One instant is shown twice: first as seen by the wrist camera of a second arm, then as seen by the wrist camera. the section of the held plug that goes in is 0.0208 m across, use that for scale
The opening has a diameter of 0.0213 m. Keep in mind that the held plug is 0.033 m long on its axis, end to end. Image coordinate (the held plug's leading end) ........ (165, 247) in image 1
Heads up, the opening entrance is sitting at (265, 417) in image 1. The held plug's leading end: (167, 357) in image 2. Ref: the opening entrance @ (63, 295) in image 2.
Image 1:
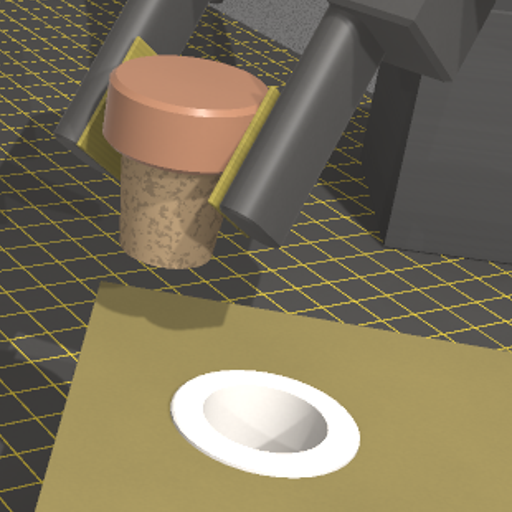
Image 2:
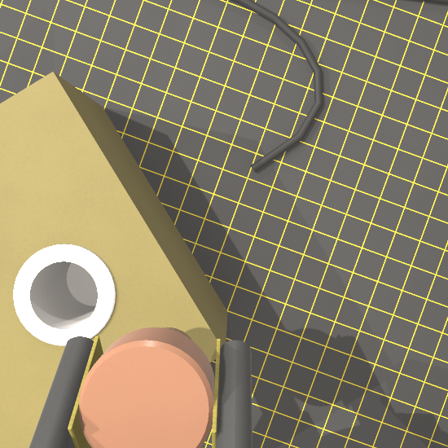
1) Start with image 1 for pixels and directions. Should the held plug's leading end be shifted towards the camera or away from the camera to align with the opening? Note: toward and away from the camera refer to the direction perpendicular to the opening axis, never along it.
towards
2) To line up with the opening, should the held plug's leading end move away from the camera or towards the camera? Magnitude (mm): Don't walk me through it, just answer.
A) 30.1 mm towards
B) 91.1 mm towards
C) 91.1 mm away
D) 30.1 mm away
A
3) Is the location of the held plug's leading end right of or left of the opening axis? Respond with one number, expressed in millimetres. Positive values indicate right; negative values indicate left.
-22.3
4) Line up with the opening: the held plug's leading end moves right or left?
right
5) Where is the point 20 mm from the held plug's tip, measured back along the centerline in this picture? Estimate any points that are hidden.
(181, 148)
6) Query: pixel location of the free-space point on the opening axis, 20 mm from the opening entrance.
(285, 314)
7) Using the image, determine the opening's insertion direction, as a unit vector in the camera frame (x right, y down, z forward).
[-0.09, 0.91, 0.40]
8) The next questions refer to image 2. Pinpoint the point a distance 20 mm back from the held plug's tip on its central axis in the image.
(155, 385)
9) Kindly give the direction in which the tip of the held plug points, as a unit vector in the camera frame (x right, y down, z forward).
[0.00, -0.01, 1.00]
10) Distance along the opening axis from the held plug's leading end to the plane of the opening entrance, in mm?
14.0 mm
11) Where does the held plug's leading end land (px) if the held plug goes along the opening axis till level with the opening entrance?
(173, 342)
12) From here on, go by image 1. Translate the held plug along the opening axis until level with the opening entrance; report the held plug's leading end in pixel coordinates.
(155, 313)
